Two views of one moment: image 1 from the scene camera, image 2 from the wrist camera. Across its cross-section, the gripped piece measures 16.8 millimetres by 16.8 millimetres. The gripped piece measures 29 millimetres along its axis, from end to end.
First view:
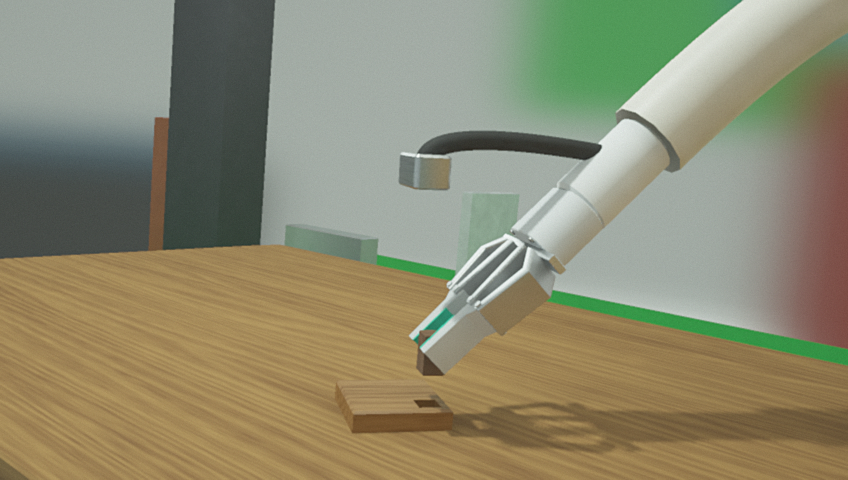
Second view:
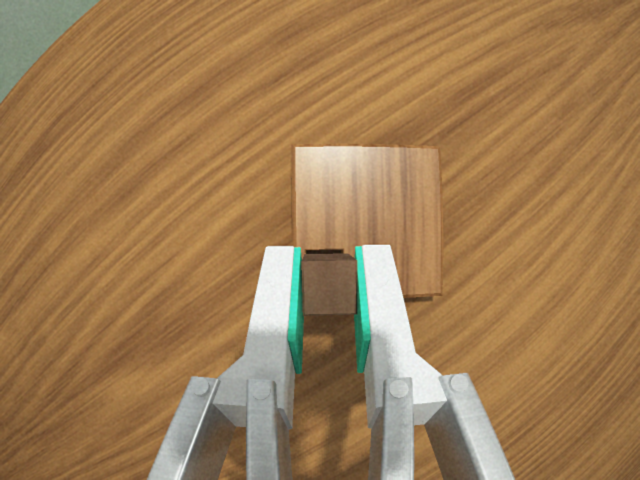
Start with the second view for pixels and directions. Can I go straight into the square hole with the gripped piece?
Yes. It's lined up and straight, so push it straight in.
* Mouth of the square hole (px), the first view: [427, 403]
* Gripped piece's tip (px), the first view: [430, 372]
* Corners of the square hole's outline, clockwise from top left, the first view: [413, 399], [435, 399], [442, 407], [419, 407]
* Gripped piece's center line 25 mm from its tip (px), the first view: [433, 338]
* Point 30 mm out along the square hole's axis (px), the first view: [431, 363]
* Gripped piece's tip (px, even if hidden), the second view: [326, 275]
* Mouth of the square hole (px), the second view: [324, 268]
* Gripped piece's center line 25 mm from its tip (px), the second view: [329, 286]
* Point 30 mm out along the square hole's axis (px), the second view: [327, 278]
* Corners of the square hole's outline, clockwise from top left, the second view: [305, 250], [343, 249], [343, 286], [306, 287]
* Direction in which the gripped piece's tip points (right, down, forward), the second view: [-0.02, -0.03, 1.00]
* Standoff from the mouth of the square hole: 23 mm
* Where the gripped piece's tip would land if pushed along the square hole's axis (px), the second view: [324, 268]
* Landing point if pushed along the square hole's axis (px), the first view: [427, 403]
